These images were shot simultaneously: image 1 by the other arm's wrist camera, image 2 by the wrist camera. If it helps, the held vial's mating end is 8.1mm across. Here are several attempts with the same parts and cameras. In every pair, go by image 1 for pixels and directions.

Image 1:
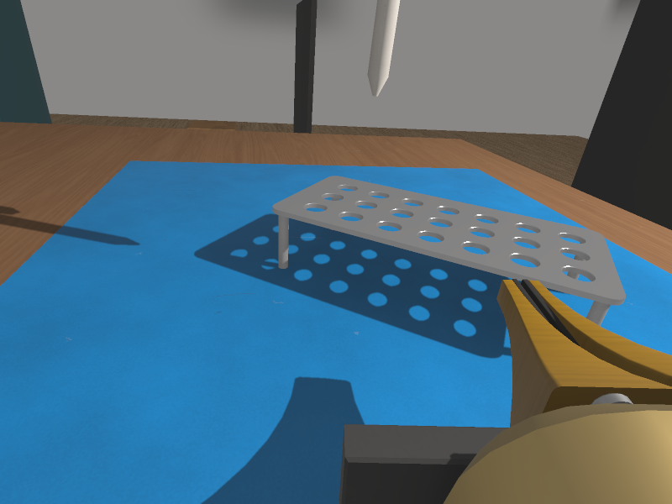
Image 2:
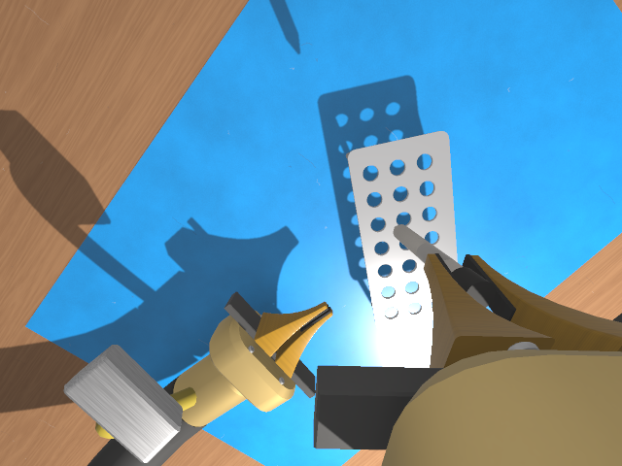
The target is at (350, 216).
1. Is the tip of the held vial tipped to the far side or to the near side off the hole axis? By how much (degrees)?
near side, 2°
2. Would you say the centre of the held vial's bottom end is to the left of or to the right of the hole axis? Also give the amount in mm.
right, 4.8 mm
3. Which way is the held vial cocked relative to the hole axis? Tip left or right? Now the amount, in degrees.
left, 2°
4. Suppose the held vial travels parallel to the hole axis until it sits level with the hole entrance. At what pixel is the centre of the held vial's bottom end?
(360, 219)
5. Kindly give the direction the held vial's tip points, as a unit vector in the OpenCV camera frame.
[-0.11, 0.90, 0.43]

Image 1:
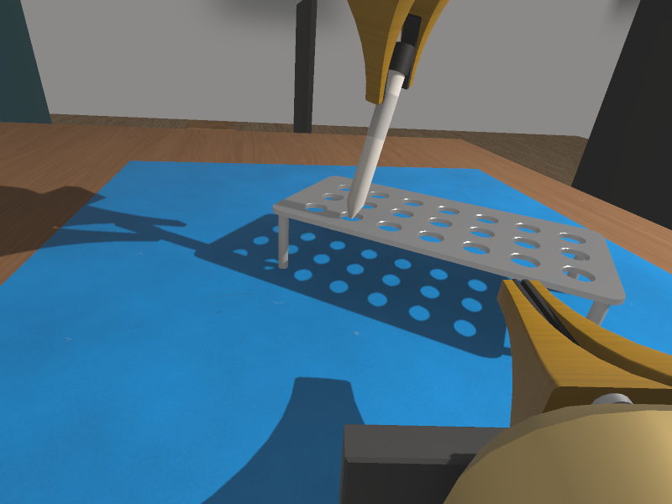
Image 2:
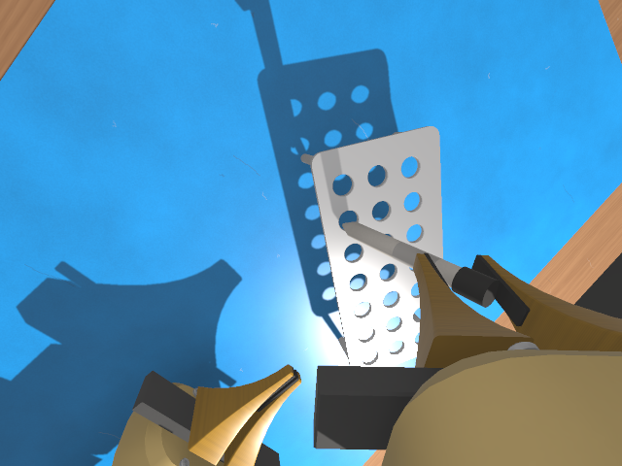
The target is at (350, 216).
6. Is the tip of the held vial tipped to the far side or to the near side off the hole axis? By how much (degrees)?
near side, 13°
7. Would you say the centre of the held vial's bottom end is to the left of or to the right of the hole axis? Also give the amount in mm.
left, 0.1 mm
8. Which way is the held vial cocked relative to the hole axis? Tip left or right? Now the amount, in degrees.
left, 12°
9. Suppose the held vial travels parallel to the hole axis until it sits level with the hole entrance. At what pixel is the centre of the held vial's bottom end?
(350, 219)
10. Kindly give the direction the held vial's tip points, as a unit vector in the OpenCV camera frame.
[-0.29, 0.93, 0.25]

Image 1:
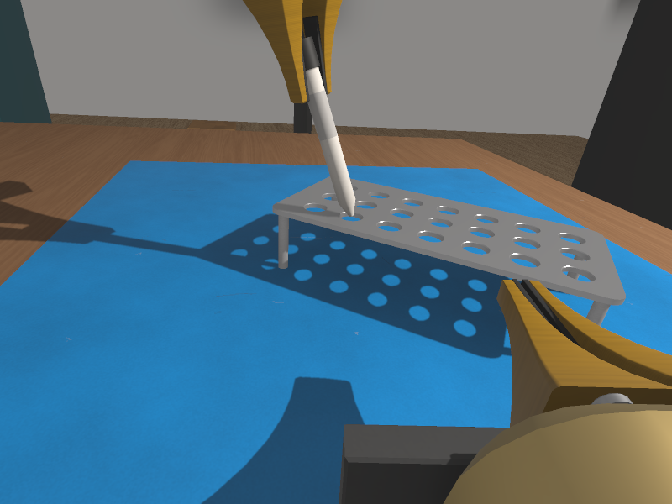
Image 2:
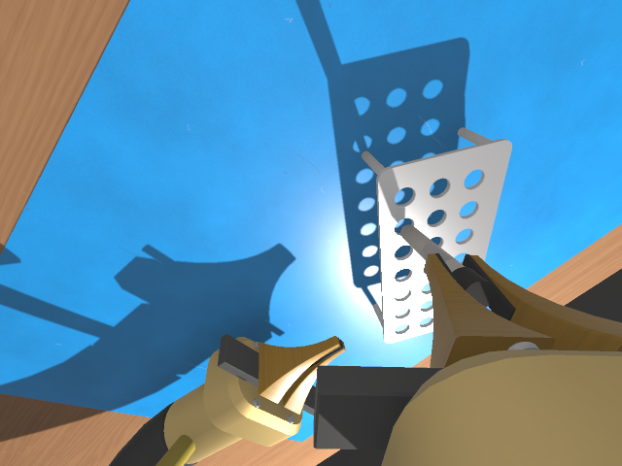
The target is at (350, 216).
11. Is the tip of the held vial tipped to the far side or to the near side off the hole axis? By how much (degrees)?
near side, 1°
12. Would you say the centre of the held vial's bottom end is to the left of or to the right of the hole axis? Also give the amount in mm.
right, 0.2 mm
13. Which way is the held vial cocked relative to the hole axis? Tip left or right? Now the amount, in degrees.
right, 21°
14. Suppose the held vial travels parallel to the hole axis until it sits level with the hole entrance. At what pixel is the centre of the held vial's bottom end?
(351, 216)
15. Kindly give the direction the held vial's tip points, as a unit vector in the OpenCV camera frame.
[0.28, 0.87, 0.40]

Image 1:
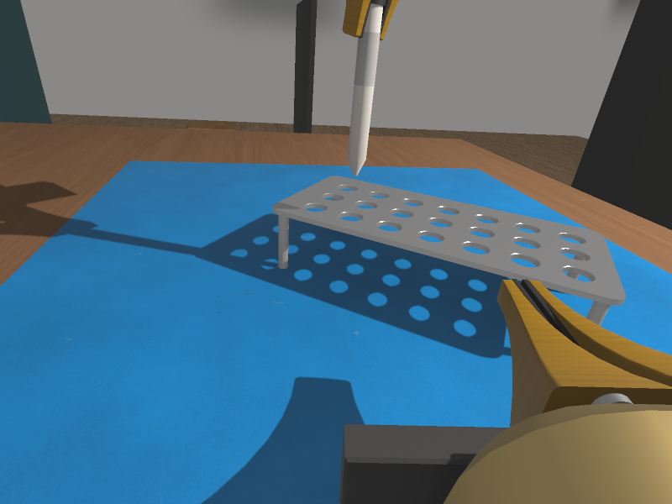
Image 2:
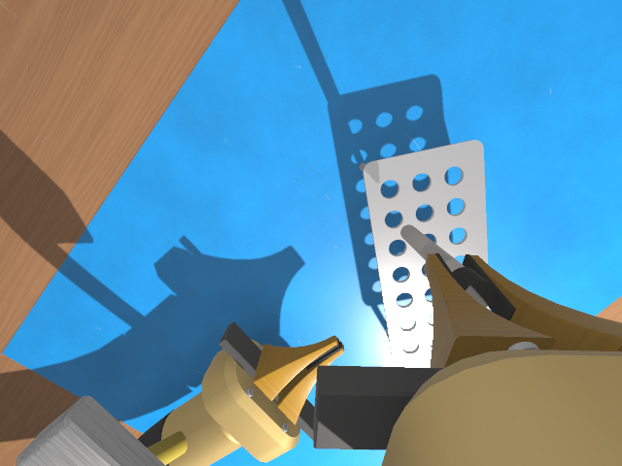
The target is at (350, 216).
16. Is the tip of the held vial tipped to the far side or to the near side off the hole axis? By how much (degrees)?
0°
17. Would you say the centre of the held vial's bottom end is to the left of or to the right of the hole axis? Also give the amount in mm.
0.0 mm
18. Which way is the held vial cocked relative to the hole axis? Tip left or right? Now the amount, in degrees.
0°
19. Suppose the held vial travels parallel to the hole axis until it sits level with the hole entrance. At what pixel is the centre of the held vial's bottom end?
(350, 216)
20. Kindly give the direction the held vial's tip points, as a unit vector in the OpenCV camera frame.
[-0.08, 0.88, 0.46]

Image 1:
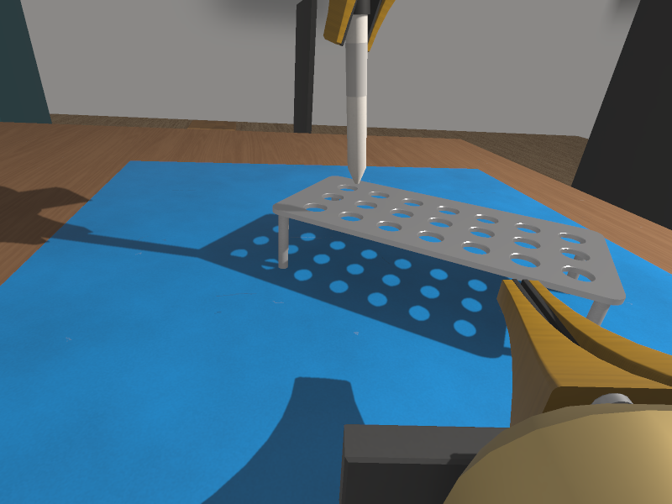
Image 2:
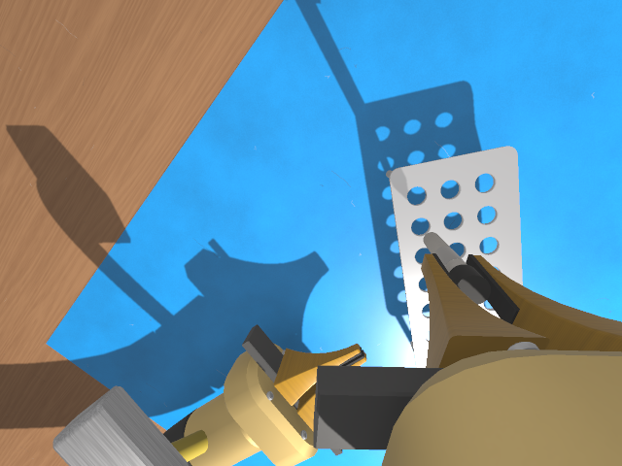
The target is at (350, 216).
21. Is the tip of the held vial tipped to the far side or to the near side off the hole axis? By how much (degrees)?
far side, 4°
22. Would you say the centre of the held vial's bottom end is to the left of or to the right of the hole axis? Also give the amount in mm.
right, 1.2 mm
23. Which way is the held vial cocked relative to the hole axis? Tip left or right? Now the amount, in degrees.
right, 6°
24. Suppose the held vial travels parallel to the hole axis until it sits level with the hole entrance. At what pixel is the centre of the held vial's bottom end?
(353, 217)
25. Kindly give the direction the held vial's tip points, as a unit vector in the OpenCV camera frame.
[0.03, 0.85, 0.52]

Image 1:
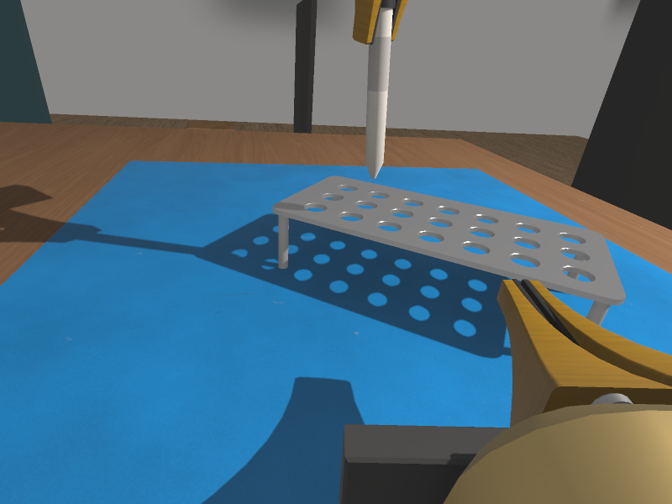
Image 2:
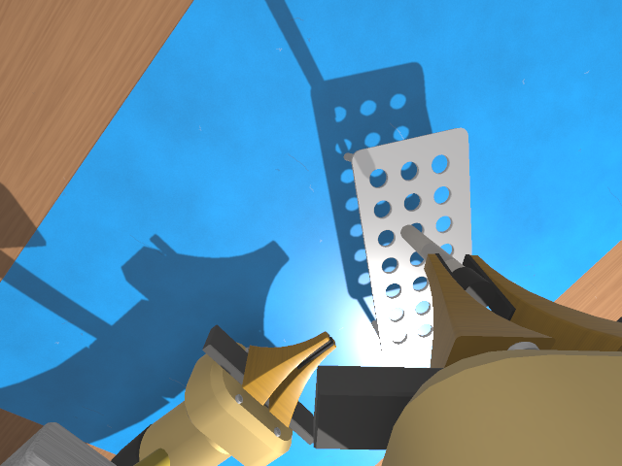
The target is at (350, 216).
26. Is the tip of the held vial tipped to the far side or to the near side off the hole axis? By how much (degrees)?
far side, 5°
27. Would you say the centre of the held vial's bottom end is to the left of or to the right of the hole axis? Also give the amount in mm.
right, 8.2 mm
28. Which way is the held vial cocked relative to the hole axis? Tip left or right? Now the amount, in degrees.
right, 4°
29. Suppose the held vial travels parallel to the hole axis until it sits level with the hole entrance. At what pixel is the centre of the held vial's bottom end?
(368, 217)
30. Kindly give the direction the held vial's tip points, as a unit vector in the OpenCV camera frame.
[0.01, 0.84, 0.54]
